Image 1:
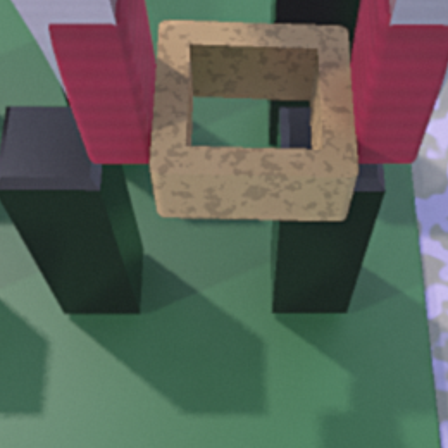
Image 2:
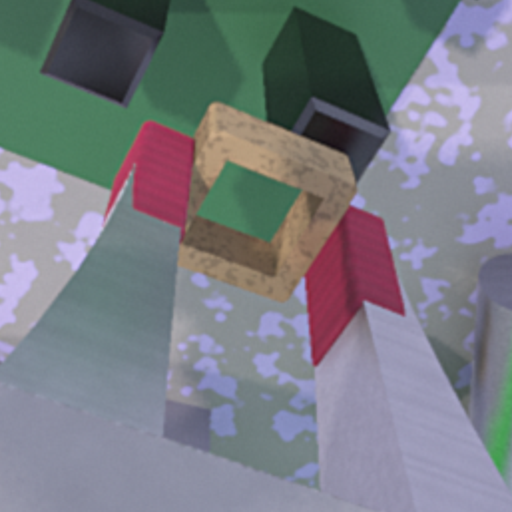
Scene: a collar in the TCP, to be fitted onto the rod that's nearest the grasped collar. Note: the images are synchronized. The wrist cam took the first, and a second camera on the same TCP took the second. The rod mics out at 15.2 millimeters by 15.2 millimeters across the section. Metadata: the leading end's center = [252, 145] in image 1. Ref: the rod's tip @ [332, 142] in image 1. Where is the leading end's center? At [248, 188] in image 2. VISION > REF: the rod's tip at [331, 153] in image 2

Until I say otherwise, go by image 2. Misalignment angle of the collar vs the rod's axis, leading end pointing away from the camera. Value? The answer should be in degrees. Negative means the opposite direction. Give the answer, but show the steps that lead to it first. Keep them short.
If it were straight, the collar would be seen about 35° from end-on
It's seen about 35° from end-on
Its back end leans 35 - 35 = 0°
Answer: 0

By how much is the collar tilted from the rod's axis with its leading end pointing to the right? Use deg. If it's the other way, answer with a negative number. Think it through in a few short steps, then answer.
Leading end at [248, 188]
10 mm back along its center line: [252, 227]
If it were straight, that would be at [249, 228]
The difference has a component of 2.5 px to the right
At about 6.8 px/mm, that's 2.5 / 6.8 = 0.4 mm
Its back end leans asin(0.4 / 10) = 2° that way, so its leading end points to the left
Answer: -2

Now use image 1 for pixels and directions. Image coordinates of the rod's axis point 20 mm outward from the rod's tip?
[353, 27]

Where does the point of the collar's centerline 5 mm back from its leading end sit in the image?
[253, 116]

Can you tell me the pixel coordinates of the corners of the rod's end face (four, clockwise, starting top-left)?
[288, 108], [372, 108], [378, 178], [290, 178]

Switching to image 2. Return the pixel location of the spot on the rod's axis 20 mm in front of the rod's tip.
[347, 229]

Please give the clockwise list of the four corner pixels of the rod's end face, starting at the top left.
[315, 109], [382, 138], [345, 195], [280, 168]

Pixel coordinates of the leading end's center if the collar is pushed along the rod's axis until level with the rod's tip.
[247, 160]

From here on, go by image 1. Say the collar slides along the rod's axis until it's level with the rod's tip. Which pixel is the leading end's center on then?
[251, 183]

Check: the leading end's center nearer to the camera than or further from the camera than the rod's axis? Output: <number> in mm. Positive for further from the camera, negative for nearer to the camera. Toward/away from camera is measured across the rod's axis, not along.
-8.5

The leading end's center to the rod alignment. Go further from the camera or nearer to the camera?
Further
